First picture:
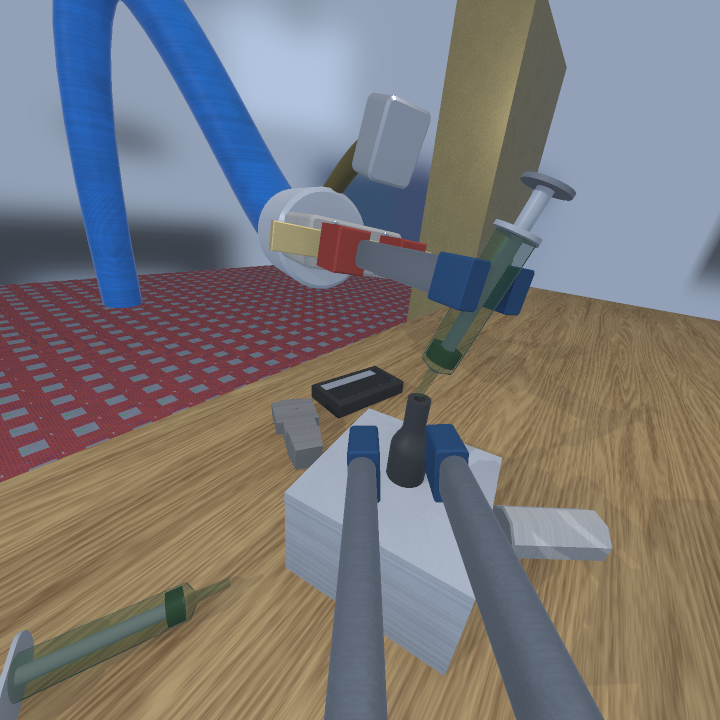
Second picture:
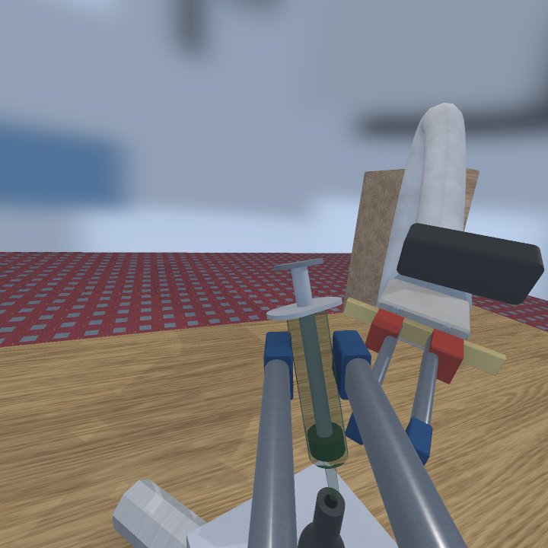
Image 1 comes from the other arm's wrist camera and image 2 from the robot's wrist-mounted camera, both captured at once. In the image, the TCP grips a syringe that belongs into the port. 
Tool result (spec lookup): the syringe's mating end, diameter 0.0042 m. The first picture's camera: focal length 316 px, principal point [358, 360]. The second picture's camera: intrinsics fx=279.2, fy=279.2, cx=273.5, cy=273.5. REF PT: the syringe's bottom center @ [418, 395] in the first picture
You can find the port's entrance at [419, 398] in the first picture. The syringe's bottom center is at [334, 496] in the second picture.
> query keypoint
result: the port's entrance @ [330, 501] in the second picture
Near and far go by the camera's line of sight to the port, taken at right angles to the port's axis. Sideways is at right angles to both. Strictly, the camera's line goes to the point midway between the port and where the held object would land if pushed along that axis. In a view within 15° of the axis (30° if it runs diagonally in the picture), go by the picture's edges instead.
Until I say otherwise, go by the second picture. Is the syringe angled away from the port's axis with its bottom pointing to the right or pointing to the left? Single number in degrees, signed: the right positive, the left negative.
17
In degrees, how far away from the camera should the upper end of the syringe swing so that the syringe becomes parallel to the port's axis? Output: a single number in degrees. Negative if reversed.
-6
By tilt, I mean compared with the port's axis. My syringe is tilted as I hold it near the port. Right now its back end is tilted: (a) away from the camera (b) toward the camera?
a
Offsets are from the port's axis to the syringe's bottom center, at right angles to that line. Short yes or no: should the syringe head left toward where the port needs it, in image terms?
Yes
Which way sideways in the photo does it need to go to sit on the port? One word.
left
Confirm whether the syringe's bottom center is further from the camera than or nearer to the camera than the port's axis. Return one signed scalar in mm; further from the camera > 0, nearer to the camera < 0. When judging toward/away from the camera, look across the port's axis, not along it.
0.5
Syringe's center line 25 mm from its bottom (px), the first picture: [448, 346]
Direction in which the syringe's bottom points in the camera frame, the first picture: [-0.39, 0.81, 0.43]
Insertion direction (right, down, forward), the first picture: [-0.09, 0.91, 0.41]
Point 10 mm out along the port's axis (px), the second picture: [334, 479]
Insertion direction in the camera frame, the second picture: [-0.08, 0.96, 0.26]
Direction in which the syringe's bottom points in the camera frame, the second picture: [0.16, 0.99, 0.06]
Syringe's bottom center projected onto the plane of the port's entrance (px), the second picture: [334, 501]
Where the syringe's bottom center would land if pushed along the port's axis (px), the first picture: [417, 399]
